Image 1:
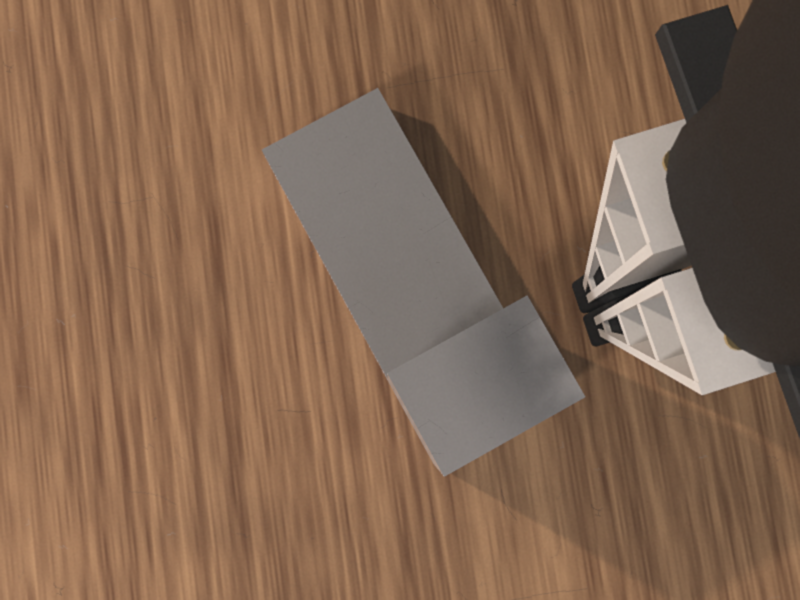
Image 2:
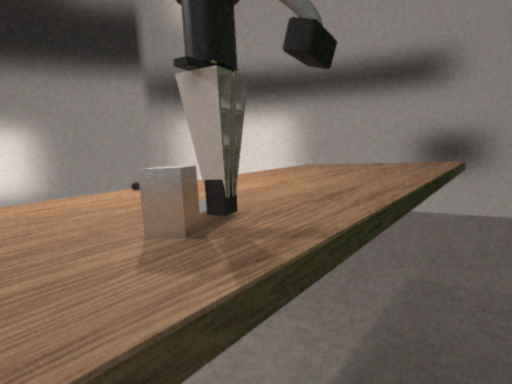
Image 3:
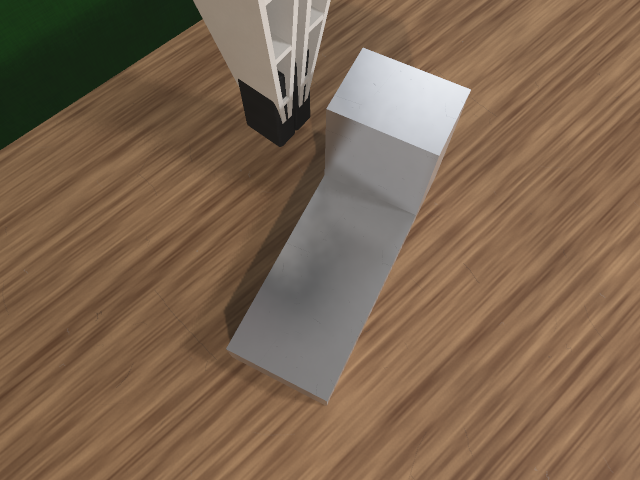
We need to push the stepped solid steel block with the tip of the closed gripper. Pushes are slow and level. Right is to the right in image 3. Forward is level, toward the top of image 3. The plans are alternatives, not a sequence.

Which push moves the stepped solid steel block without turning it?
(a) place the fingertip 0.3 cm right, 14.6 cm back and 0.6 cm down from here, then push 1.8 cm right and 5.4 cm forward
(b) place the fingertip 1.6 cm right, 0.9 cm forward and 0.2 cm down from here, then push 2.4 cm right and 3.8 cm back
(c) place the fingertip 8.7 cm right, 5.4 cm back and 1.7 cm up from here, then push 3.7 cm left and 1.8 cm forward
(a)
